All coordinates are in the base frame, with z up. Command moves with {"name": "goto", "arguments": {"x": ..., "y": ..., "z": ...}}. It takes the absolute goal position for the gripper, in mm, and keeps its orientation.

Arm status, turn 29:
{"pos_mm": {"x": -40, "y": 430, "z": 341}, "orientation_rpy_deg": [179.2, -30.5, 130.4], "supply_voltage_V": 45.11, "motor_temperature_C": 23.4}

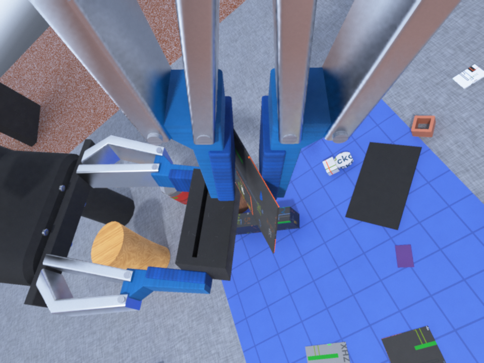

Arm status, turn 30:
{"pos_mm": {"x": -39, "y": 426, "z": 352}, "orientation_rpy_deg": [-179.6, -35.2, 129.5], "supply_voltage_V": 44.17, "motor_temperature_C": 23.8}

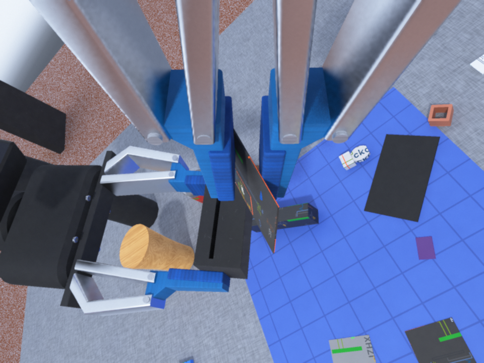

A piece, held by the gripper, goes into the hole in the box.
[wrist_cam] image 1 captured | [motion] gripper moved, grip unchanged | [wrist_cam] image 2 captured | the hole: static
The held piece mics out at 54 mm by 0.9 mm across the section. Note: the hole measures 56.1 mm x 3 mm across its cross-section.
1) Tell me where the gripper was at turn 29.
{"x": -40, "y": 430, "z": 341}

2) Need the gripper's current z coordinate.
352 mm

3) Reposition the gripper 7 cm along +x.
{"name": "goto", "arguments": {"x": 31, "y": 426, "z": 352}}

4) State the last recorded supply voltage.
44.17 V
